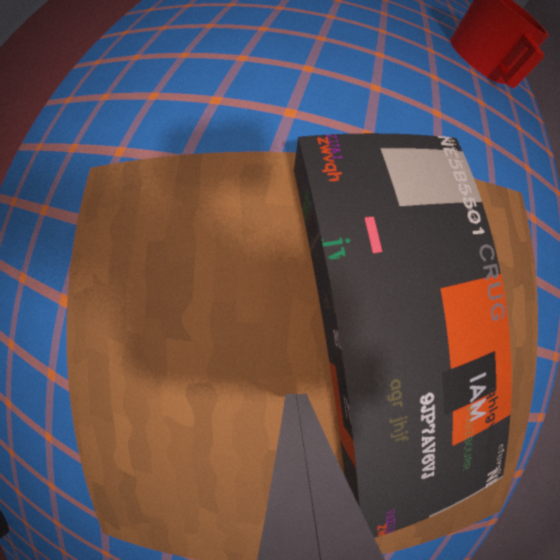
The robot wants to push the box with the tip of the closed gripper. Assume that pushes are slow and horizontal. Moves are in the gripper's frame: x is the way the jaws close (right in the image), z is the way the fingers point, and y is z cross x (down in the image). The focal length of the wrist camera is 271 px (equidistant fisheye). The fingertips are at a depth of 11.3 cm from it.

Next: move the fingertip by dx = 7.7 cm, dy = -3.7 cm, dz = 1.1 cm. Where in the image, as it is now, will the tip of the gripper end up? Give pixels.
[445, 316]

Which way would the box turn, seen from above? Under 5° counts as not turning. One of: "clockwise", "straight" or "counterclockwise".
straight
